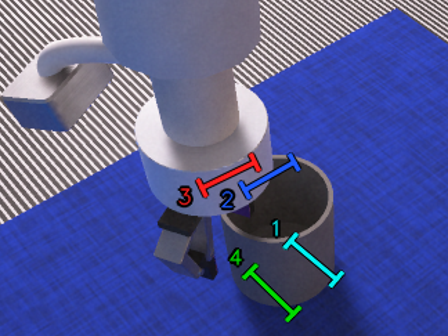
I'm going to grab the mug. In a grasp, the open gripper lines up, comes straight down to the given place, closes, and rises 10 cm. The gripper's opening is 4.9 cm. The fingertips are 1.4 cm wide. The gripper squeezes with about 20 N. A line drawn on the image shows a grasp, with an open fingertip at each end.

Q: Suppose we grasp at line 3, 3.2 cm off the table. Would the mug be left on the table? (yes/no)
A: yes
